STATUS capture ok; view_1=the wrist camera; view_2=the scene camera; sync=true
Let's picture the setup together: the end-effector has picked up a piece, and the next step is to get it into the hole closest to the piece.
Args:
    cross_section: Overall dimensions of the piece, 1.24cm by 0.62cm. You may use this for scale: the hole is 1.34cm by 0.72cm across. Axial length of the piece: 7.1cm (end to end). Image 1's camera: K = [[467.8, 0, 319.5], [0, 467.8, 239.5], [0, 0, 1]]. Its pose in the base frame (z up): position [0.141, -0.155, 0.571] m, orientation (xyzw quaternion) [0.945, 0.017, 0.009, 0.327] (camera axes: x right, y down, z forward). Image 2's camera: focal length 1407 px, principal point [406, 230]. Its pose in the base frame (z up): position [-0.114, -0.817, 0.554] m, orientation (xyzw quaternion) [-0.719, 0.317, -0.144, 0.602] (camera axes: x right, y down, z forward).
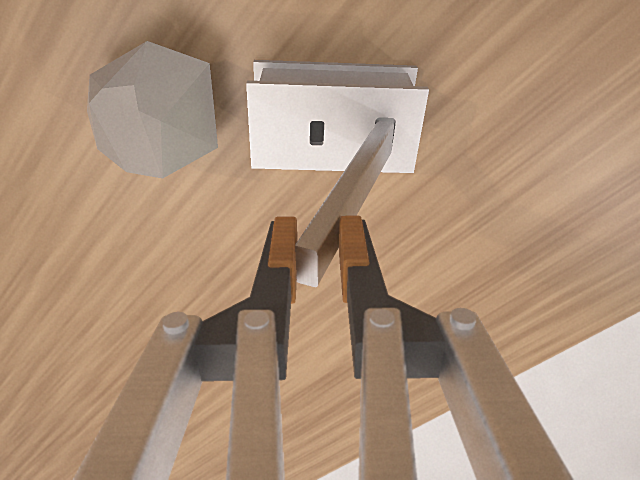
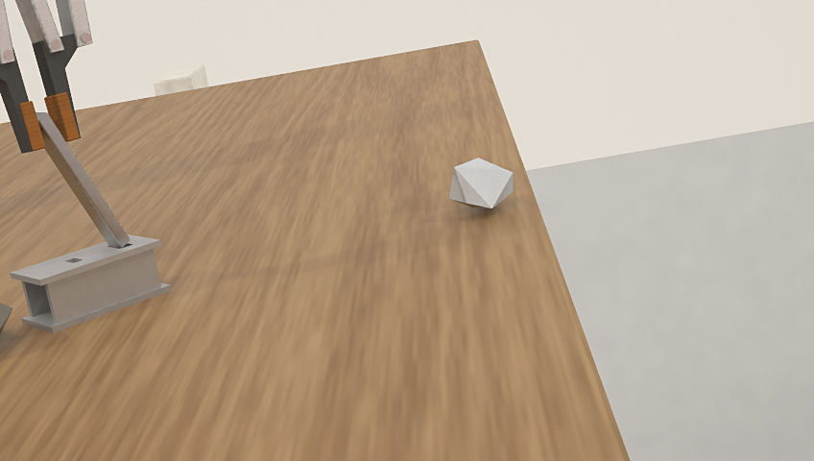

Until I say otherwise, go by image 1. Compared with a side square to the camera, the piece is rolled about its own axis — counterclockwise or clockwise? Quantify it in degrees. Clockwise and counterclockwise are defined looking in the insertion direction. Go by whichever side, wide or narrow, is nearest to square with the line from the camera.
counterclockwise, 24°
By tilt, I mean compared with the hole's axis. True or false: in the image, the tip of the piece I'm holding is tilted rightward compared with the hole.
True
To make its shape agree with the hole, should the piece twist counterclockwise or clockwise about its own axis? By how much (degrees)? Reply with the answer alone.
clockwise, 3°
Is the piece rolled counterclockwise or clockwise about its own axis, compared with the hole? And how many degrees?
counterclockwise, 3°
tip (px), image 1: [384, 137]
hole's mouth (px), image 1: [383, 135]
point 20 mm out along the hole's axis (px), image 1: [390, 163]
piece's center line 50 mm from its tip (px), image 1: [335, 217]
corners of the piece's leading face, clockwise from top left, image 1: [376, 120], [394, 122], [391, 154], [374, 151]
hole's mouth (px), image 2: [119, 245]
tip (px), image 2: [119, 242]
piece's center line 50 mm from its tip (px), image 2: [62, 155]
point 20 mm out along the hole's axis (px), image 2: [110, 203]
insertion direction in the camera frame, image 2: [0.17, 0.96, 0.23]
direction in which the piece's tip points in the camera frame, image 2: [0.41, 0.78, 0.47]
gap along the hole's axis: 1.4 mm
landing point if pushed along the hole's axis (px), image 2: [120, 245]
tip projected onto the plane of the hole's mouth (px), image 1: [383, 135]
